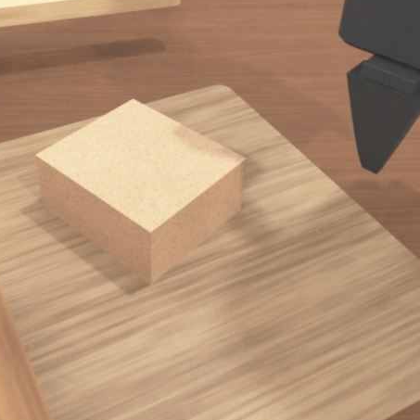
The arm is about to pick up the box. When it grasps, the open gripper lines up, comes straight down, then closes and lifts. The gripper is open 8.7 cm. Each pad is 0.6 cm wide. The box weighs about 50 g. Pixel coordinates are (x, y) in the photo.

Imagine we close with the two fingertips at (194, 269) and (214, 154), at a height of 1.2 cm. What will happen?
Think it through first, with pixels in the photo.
Way in: clear.
The fingers overlap it by 2.3 cm from their tips.
They meet a corner or a slope.
That's too steep for friction to hold.
Answer: It slips out as the fingers close.
